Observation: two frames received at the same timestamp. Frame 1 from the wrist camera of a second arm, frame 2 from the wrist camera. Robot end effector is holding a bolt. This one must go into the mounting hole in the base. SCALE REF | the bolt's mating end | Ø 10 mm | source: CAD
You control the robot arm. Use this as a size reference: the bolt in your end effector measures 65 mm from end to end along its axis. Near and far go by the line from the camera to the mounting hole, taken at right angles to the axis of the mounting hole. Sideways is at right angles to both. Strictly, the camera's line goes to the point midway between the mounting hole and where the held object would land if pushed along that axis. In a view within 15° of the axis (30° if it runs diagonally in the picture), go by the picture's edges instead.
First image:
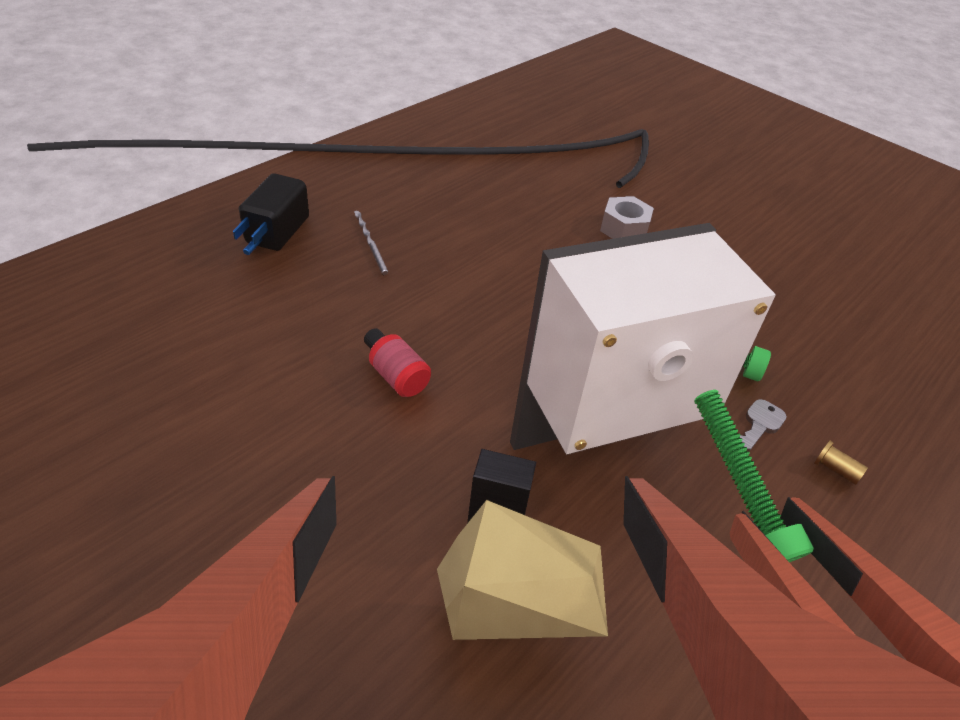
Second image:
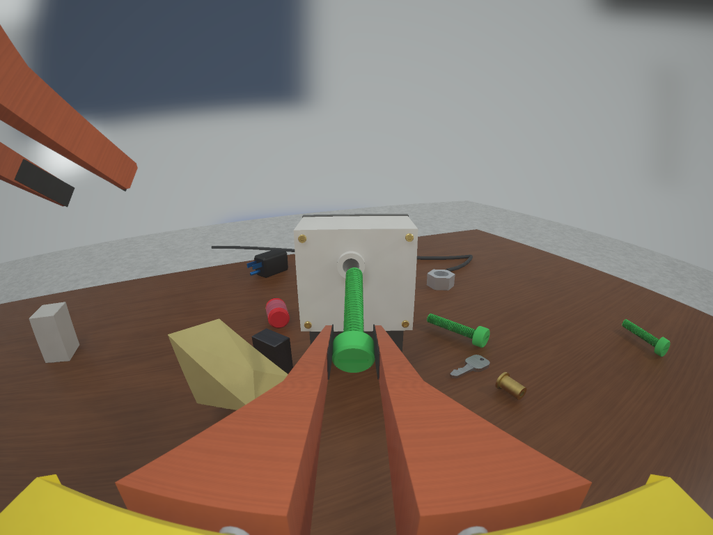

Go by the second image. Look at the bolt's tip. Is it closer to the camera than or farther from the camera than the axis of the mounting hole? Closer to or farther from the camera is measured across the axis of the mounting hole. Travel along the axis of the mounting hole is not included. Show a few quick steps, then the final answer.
The second image: tip at [354, 274], mounting hole at [351, 266]
The first image: tip at [705, 395], mounting hole at [673, 365]
Let g be the gap along the axis, d the offset away from the second image's camera, and s the offset to the right in the second image
s ≈ 2.0 mm
In the second image it looks 4.3 mm out along the axis: 0.33 g + 0.95 d - 0.01 s = 4.3
In the first image it looks 16.2 mm out along the axis: 0.85 g + 0.41 d + 0.33 s = 16.2
Solving: g = 19.3 mm, d = -2.2 mm
Final answer: closer

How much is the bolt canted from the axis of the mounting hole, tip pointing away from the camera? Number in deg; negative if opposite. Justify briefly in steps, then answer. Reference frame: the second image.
If it were straight, the bolt would be seen about 20° from end-on
It's seen about 36° from end-on
Its back end leans 36 - 20 = 16° farther from the camera, so its tip points closer to the camera
Final answer: -16

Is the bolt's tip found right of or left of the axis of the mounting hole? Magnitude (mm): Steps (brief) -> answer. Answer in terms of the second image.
Tip at [354, 274], mounting hole at [351, 266]
Gap along the axis ≈ 19.4 mm
Pushed straight in, it lands at [354, 263]
Its miss has a component of 3.1 px right
Scale that way ≈ 1.58 px/mm
Offset = 3.1 / 1.58 = 2.0 mm
Final answer: right, 2.0 mm

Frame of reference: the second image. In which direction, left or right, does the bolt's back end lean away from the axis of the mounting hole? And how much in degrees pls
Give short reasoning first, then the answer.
Tip at [354, 274]
50 mm back along its center line: [353, 336]
If it were straight, that would be at [354, 312]
The difference has a component of 0.6 px left
At about 2.18 px/mm, that's 0.6 / 2.18 = 0.3 mm
Its back end leans asin(0.3 / 50) = 0° that way
Final answer: 0°
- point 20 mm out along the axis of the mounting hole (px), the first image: [700, 401]
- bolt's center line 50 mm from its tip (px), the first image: [767, 519]
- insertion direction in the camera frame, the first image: [-0.35, -0.68, 0.64]
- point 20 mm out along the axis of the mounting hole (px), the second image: [350, 277]
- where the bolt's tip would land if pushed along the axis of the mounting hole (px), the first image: [679, 360]
